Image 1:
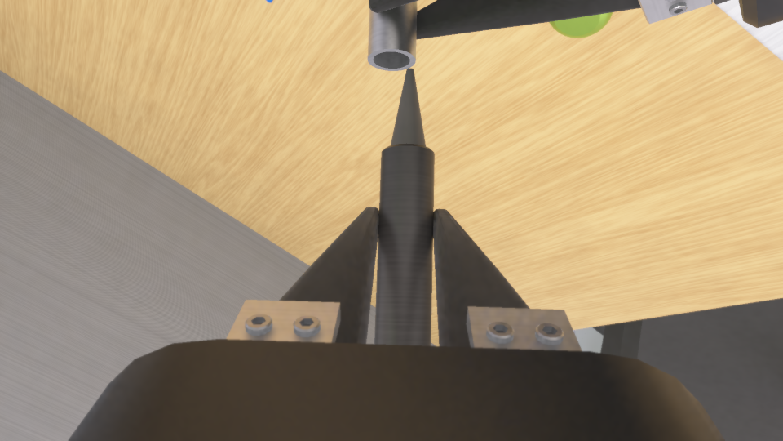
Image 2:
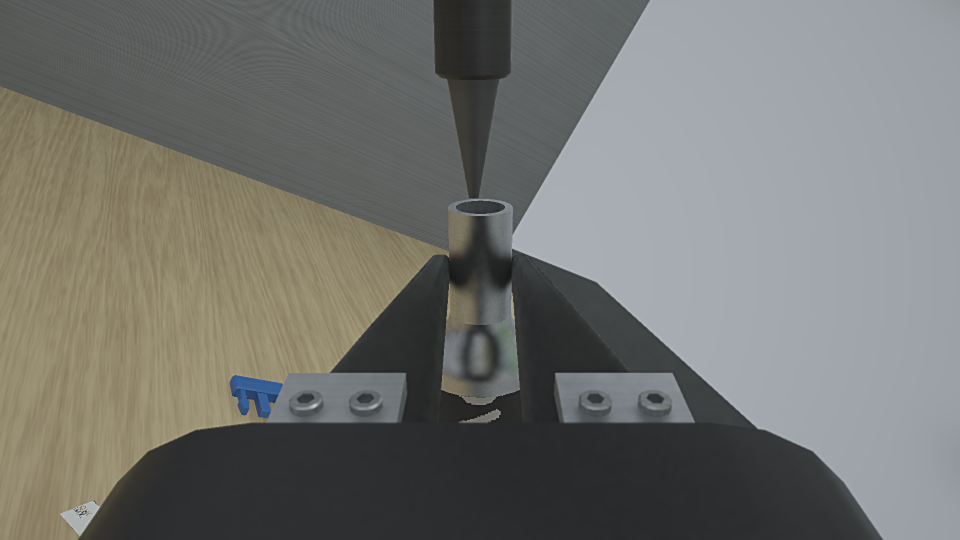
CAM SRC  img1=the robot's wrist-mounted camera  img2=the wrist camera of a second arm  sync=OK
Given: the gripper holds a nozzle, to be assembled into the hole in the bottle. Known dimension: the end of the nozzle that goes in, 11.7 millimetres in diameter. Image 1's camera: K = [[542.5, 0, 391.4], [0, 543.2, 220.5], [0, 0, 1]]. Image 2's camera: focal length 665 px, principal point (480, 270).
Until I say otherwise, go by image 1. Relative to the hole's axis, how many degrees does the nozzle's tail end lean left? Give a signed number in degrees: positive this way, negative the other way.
0

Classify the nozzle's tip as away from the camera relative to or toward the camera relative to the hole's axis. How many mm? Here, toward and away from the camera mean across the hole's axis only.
Toward, 2.3 mm

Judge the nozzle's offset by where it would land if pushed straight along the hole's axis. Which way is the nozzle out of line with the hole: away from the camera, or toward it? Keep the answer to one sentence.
It is out of line toward the camera.

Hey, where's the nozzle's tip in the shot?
(410, 69)

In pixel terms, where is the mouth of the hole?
(391, 60)

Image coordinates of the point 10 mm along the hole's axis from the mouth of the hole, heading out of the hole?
(390, 89)

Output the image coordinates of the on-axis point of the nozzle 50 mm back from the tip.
(406, 222)

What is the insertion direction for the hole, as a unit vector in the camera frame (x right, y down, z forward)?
[0.03, -0.99, 0.17]

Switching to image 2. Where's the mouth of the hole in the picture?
(480, 207)

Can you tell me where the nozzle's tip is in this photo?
(473, 197)

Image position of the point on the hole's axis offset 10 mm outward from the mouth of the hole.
(480, 166)

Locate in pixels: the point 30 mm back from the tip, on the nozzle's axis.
(473, 63)

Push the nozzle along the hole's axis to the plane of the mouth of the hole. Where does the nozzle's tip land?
(473, 214)

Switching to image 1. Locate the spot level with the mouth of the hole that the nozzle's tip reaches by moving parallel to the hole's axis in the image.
(410, 57)

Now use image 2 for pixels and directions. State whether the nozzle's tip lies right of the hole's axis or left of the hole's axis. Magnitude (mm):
Left, 1.6 mm

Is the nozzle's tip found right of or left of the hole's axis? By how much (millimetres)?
Left, 1.6 mm
